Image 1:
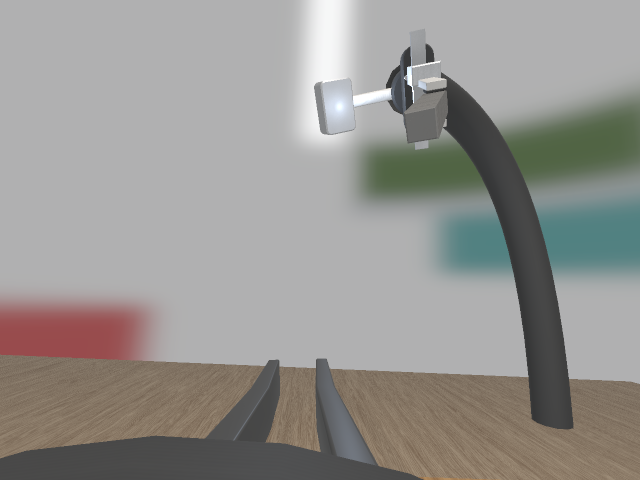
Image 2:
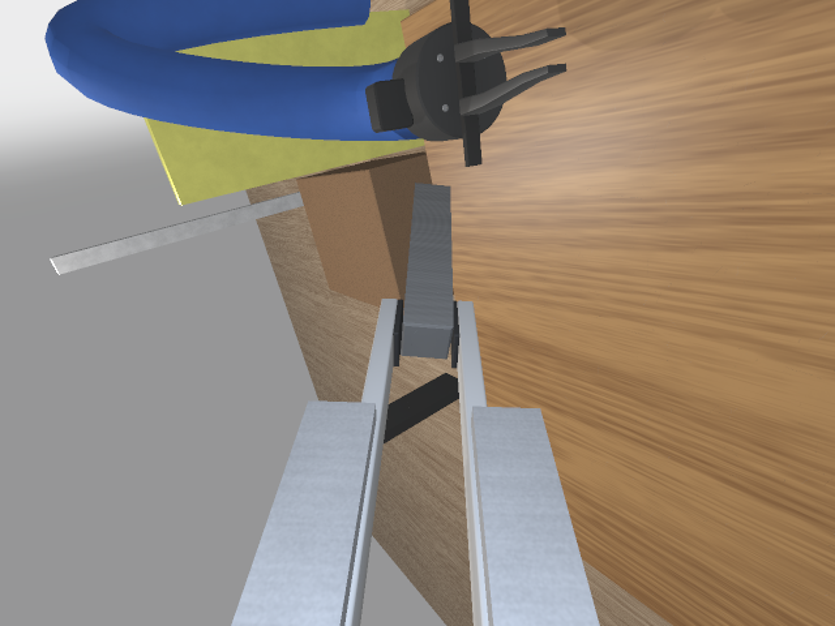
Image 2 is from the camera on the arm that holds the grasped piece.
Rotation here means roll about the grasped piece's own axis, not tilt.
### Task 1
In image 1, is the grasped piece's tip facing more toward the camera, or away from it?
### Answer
Toward
